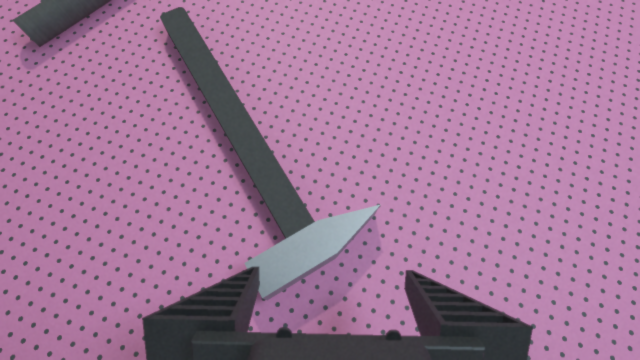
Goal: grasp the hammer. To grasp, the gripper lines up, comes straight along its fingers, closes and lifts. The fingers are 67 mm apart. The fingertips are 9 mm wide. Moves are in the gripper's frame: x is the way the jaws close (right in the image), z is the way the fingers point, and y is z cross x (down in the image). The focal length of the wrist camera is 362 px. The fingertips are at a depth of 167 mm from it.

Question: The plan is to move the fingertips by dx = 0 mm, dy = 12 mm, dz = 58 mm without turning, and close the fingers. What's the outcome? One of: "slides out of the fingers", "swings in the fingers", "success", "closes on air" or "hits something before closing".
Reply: hits something before closing

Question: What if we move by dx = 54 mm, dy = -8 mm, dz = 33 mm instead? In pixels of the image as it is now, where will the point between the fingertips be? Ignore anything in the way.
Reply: (429, 236)

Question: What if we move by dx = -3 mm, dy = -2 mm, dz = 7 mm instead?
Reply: (326, 266)

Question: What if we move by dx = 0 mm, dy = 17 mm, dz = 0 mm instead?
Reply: (331, 311)

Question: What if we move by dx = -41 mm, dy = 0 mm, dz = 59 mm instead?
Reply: (263, 228)

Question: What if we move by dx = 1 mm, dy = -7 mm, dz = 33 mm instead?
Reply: (332, 236)

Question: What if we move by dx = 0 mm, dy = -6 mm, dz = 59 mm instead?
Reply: (329, 220)
